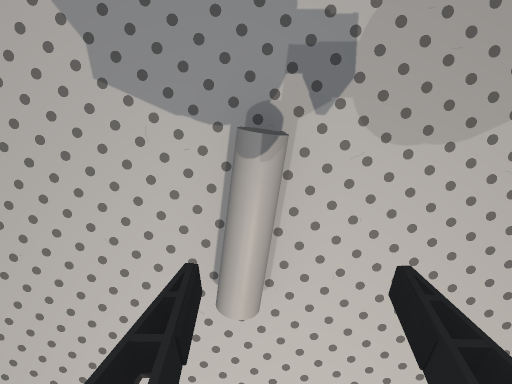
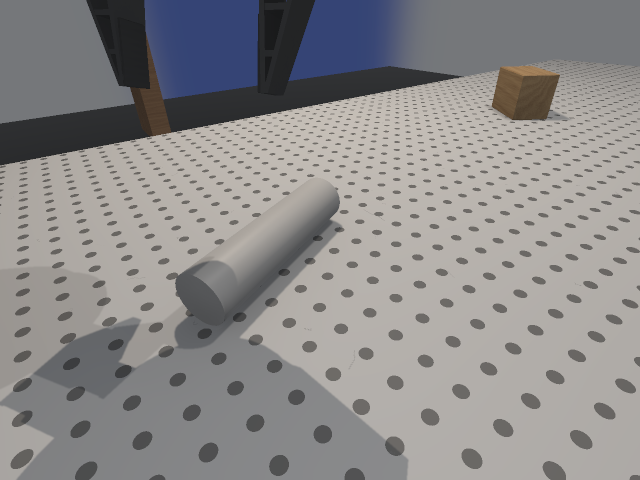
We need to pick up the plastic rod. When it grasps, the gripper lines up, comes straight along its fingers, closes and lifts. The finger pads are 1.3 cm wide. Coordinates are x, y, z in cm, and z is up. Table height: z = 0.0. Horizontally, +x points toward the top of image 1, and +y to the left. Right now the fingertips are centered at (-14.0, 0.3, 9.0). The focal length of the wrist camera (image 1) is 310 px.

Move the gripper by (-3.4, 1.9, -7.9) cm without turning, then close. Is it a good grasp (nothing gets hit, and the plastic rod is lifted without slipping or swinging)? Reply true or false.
true
